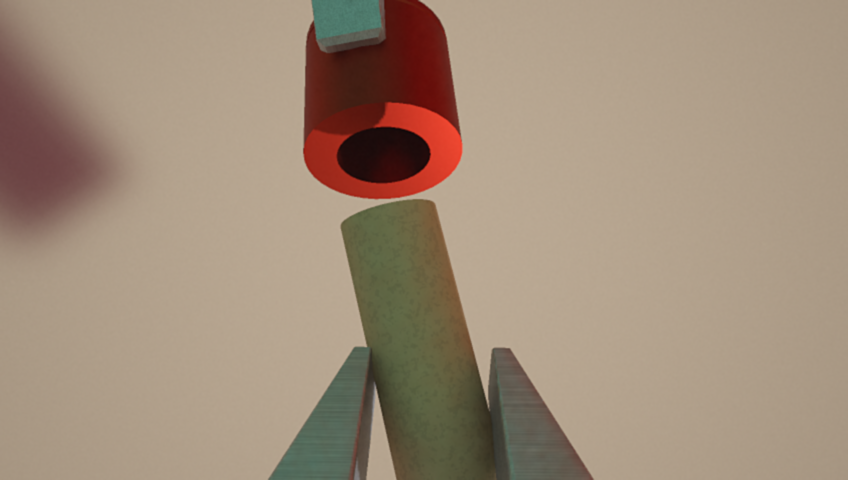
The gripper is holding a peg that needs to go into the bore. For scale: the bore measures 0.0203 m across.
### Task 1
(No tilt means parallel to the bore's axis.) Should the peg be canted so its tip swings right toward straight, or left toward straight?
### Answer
Right

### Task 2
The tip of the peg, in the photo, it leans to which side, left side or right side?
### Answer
left

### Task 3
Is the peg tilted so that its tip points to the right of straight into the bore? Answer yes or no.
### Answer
no

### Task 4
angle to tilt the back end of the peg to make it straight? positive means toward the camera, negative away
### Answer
+15°

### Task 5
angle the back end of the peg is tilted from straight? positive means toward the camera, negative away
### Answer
-15°

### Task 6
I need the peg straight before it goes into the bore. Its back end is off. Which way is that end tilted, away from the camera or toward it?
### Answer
Away from the camera.

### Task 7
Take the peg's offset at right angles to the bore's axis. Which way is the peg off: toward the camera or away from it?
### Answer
Toward the camera, 3.7 mm.

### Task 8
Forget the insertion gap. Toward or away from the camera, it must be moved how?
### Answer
Away from the camera

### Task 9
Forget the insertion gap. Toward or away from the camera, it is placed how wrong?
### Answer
Too much toward the camera
